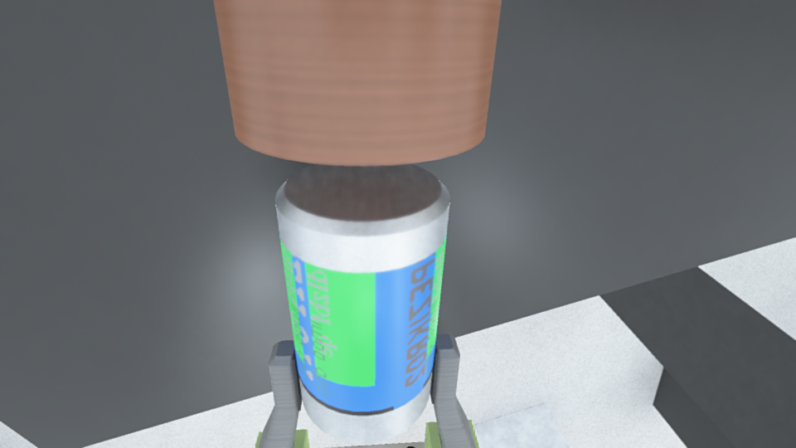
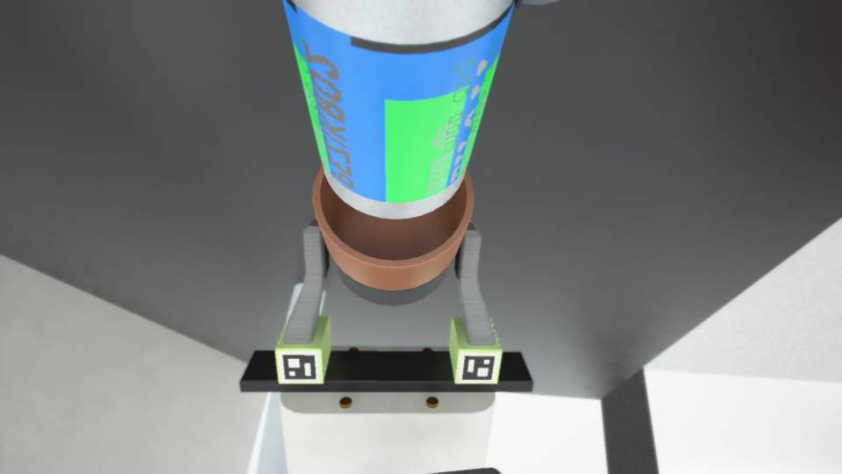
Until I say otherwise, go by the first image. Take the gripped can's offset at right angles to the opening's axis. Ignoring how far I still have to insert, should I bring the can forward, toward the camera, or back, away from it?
I should bring it forward.
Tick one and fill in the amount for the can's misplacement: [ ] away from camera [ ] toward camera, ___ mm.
Away from camera, 2 mm
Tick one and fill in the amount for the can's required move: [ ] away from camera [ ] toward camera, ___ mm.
Toward camera, 2 mm
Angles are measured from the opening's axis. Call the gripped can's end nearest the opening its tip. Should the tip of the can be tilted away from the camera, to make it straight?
Yes
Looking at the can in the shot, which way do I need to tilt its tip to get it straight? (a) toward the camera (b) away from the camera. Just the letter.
b
